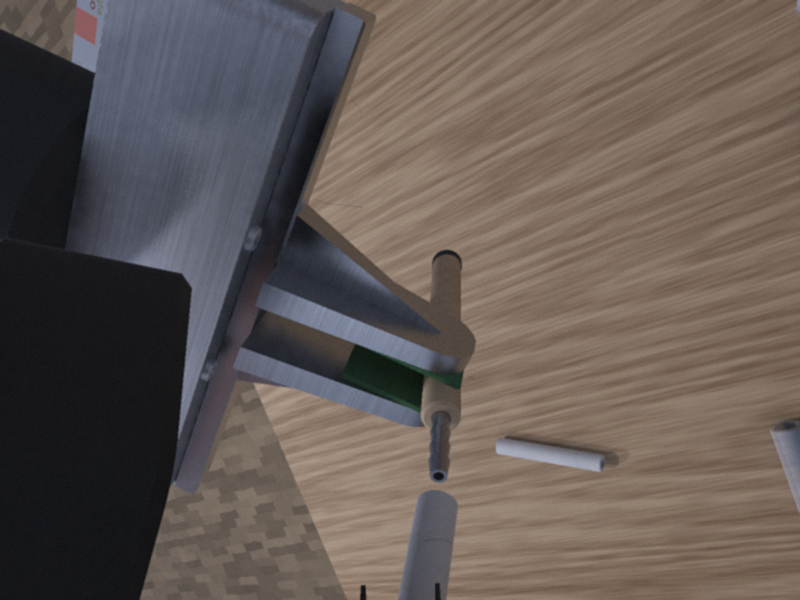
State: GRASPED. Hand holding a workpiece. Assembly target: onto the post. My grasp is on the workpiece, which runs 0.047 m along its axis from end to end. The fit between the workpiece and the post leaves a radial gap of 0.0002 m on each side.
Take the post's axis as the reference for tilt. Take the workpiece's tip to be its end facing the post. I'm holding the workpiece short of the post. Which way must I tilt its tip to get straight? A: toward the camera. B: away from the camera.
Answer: B

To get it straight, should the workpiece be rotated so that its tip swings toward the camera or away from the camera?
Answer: Away from the camera

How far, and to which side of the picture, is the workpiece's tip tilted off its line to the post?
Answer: 5° to the right

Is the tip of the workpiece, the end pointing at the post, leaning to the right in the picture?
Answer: Yes
